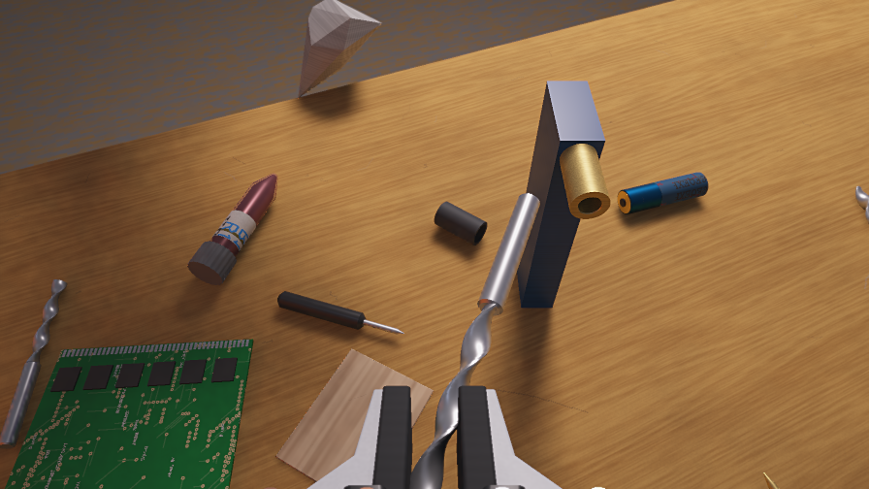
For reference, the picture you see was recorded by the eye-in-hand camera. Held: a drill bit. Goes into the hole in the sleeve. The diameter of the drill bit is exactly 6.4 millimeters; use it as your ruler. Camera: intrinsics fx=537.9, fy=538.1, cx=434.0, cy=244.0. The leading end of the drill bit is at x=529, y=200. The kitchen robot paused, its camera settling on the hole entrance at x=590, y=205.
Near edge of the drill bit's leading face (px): x=527, y=193
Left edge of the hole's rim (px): x=578, y=208
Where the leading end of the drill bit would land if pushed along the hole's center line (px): x=522, y=157
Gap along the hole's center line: 17.5 mm
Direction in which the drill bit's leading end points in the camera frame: [0.35, -0.73, 0.59]
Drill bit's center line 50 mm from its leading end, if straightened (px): x=554, y=366
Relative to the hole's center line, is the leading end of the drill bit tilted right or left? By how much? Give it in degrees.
Right, 20 degrees
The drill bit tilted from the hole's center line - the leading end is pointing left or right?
Right
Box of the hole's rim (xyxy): [578, 197, 601, 213]
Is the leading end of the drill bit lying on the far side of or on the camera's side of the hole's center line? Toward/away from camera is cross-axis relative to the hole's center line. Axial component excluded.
Camera's side
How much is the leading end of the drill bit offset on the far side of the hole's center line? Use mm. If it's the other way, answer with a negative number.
-27.7
